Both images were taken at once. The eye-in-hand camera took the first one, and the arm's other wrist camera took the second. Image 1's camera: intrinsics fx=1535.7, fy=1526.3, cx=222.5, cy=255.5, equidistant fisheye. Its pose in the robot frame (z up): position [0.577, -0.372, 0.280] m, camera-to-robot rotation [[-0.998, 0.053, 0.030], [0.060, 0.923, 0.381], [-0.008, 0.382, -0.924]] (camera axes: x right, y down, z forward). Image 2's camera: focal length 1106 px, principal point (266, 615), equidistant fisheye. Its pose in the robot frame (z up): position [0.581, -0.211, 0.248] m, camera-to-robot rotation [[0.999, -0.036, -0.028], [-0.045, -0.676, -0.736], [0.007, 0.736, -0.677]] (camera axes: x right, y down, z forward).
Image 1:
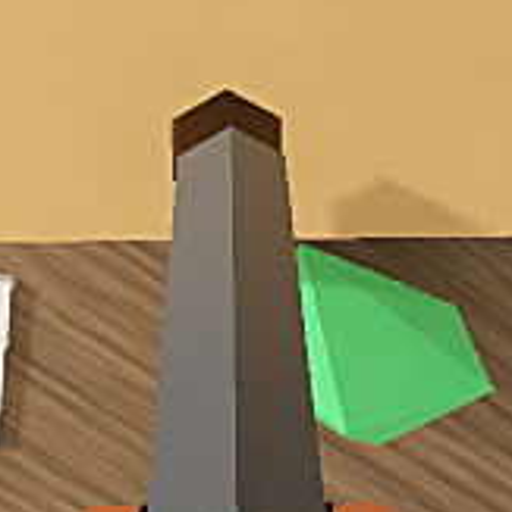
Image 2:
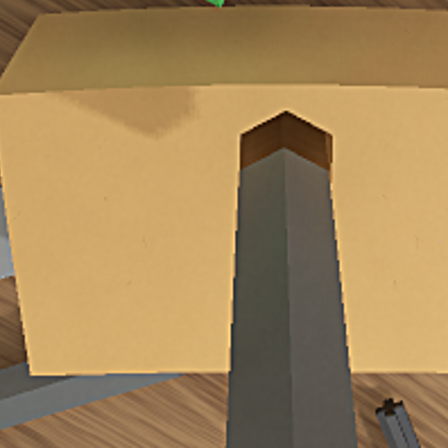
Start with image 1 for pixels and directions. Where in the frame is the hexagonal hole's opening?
(227, 149)
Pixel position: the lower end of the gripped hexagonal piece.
(231, 184)
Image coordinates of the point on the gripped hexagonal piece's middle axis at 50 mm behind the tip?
(234, 329)
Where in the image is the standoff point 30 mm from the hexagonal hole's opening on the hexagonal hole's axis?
(226, 218)
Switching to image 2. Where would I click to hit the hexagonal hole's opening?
(285, 158)
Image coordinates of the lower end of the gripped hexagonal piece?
(283, 193)
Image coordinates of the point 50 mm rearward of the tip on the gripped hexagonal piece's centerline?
(288, 349)
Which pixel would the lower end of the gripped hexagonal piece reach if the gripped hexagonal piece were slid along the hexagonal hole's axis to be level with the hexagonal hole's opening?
(282, 158)
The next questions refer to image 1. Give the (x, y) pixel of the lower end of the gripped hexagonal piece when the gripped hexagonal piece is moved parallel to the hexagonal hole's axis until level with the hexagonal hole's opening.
(232, 150)
